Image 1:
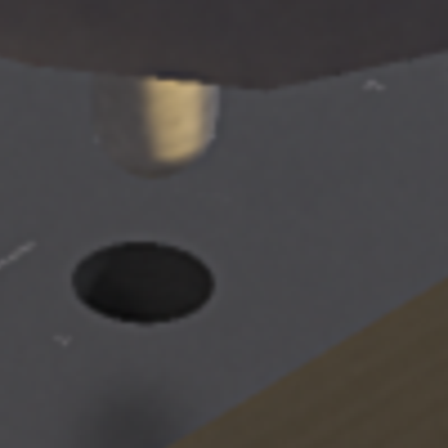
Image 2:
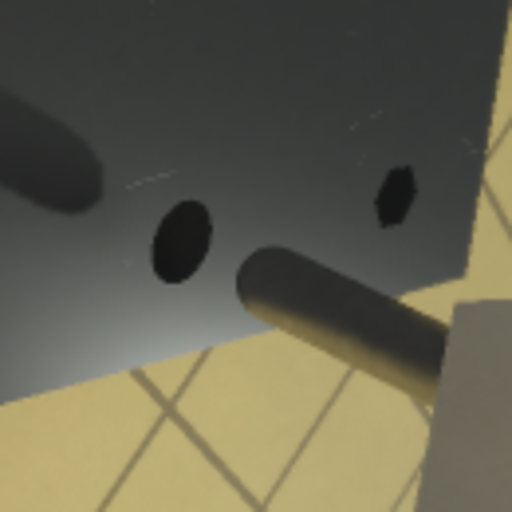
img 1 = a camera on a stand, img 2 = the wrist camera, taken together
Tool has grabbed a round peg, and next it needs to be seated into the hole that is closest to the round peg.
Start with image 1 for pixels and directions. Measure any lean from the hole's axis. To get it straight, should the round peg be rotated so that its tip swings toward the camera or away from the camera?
Toward the camera

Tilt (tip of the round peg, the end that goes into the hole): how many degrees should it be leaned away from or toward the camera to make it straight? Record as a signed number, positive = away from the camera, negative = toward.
-5°
